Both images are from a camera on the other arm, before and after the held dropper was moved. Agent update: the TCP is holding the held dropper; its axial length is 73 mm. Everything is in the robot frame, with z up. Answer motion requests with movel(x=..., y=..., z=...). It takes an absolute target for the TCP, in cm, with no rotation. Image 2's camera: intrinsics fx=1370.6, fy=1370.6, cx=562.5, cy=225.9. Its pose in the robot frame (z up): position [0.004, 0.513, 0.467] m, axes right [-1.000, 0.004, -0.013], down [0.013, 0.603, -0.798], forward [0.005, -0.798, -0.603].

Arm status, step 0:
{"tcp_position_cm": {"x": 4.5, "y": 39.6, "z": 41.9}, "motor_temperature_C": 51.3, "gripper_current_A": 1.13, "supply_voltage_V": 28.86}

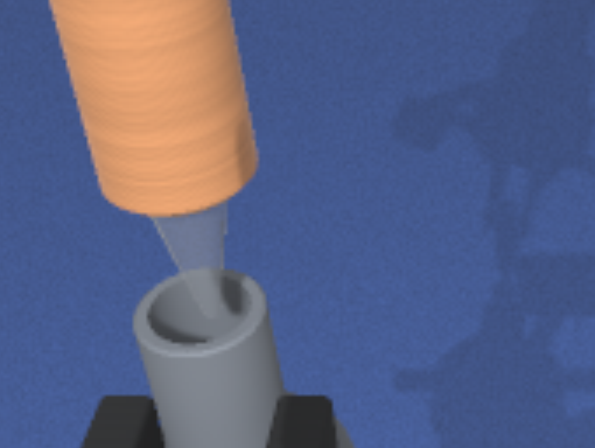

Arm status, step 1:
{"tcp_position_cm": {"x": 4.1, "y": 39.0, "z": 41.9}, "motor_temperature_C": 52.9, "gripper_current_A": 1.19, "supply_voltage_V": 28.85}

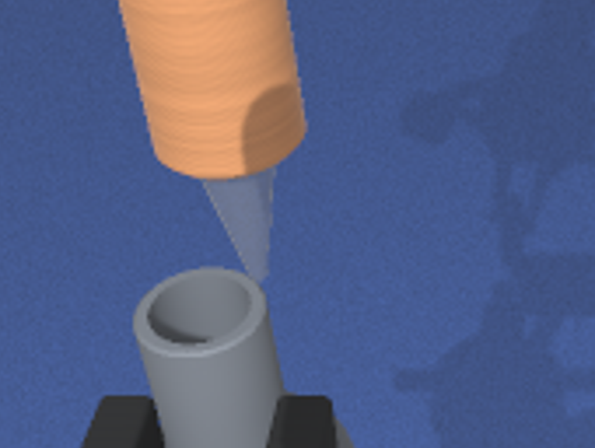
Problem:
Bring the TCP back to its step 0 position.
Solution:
movel(x=4.5, y=39.6, z=41.9)
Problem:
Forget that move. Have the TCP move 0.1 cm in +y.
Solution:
movel(x=4.1, y=39.1, z=41.9)
